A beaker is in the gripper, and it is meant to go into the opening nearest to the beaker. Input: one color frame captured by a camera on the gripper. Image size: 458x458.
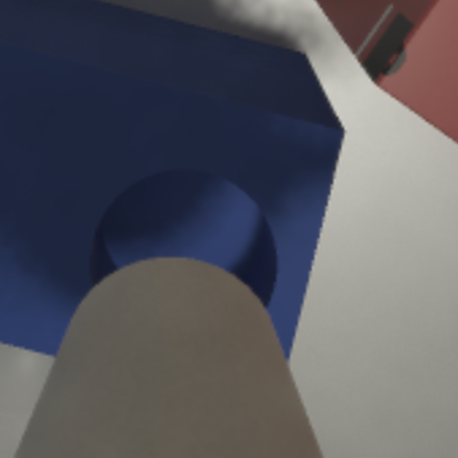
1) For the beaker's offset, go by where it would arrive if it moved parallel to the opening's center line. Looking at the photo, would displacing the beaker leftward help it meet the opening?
No

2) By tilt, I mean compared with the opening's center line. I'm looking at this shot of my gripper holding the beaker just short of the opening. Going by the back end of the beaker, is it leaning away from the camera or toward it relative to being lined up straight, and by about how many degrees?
Away from the camera, 5°

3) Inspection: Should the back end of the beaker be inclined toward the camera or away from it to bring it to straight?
The back end should be inclined 5° toward the camera.

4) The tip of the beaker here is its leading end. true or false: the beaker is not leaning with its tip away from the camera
true

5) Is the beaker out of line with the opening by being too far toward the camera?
Yes

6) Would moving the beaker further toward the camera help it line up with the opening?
No

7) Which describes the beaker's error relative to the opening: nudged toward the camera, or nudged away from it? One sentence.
It's nudged toward the camera.
